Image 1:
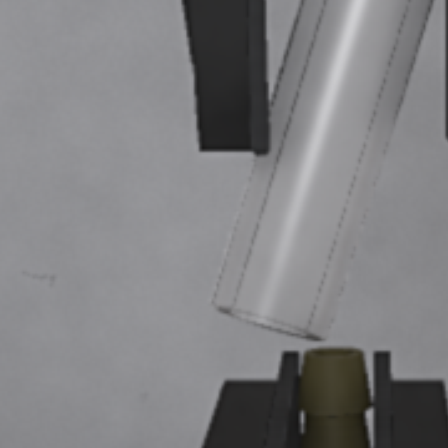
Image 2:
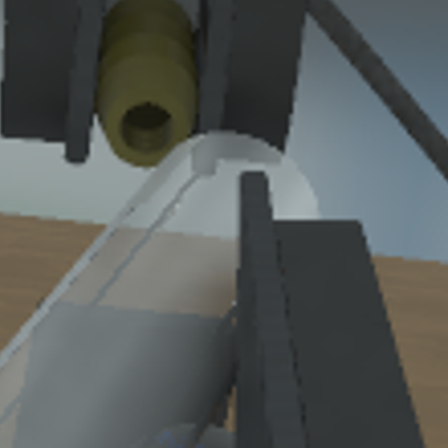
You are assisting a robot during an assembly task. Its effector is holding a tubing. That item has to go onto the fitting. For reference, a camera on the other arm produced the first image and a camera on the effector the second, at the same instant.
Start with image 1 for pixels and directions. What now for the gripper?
Tilt the tubing's back end 18° left and 5° closer to the camera, pivoting on its leading end. Shift the tubing 6.1 mm right and 5.1 mm closer to the camera. Then slide it straight on.
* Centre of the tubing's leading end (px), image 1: (268, 323)
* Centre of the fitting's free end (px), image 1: (333, 352)
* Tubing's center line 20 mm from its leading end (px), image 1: (330, 122)
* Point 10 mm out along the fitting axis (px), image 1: (331, 245)
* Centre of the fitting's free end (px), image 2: (146, 128)
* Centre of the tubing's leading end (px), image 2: (234, 213)
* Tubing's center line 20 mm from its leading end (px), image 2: (137, 348)
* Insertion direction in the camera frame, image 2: [0.01, -0.33, 0.94]
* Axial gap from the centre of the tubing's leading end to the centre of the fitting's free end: 2.0 mm
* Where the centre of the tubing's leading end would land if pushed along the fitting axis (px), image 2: (233, 202)
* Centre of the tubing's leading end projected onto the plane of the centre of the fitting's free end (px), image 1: (269, 343)

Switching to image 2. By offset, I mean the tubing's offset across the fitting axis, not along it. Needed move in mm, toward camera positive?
5.6 mm

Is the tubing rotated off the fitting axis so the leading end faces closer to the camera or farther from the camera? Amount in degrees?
3° closer

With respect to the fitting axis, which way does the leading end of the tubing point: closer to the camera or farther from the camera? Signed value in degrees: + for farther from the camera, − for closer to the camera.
-3
